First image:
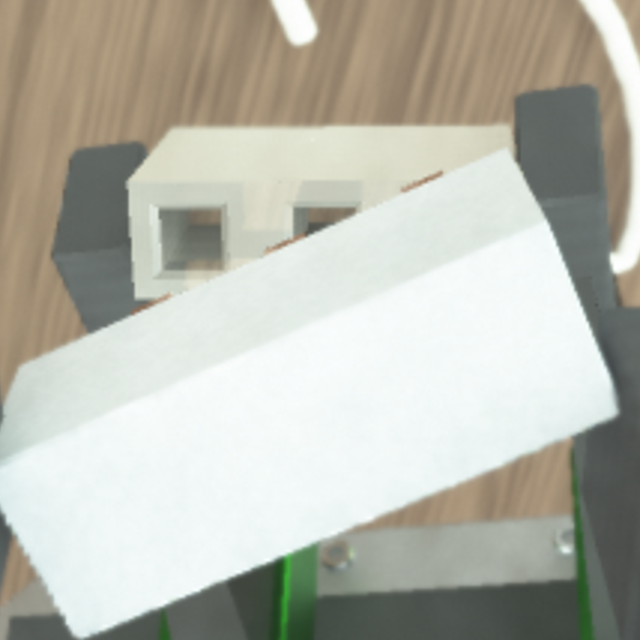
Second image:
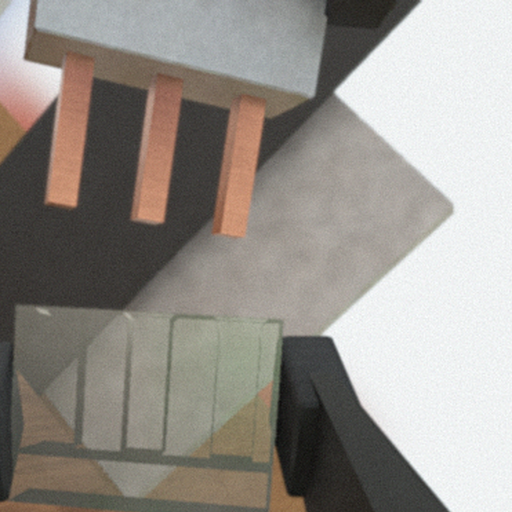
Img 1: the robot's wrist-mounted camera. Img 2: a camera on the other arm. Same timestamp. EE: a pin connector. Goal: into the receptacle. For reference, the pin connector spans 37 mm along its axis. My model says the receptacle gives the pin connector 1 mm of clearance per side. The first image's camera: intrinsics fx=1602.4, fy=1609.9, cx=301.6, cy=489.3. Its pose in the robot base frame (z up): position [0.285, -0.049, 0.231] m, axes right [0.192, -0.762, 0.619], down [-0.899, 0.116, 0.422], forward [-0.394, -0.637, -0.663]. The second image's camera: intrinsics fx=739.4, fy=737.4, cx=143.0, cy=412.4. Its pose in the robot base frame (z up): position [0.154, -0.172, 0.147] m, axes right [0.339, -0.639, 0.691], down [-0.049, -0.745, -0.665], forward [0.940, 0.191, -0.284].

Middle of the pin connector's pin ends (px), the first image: [293, 260]
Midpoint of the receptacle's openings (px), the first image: [324, 240]
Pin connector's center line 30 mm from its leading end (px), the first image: [297, 400]
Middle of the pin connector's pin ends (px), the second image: [146, 221]
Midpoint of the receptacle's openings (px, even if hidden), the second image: [151, 314]
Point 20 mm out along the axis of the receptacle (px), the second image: [161, 164]
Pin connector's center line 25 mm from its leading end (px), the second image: [173, 29]
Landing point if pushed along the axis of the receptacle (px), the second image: [141, 314]
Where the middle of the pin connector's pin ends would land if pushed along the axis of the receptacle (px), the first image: [305, 223]
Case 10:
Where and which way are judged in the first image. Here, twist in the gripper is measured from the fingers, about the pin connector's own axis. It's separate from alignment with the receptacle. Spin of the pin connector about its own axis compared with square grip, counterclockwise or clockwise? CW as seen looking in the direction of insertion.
Counterclockwise
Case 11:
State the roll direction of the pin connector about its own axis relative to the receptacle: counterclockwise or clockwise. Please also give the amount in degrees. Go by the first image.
Counterclockwise, 23 degrees
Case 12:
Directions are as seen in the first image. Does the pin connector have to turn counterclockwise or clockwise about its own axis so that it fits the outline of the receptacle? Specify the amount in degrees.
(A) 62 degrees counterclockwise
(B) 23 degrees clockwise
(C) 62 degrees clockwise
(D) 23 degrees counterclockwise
B
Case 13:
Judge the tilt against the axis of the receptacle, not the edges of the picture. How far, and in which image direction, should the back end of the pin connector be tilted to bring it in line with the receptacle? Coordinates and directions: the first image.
5° to the left
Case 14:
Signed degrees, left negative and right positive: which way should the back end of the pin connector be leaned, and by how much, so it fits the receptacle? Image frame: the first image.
-5°
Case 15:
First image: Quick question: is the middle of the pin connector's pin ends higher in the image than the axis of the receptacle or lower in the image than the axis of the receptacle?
Higher
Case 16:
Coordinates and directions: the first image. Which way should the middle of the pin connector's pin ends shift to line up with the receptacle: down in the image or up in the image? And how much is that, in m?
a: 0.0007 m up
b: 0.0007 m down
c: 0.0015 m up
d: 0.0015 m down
d
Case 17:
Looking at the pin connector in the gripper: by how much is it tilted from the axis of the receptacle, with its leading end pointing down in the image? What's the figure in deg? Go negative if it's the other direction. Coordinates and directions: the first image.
-2
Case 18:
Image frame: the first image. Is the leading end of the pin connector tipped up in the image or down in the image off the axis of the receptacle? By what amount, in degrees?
Up, 2 degrees
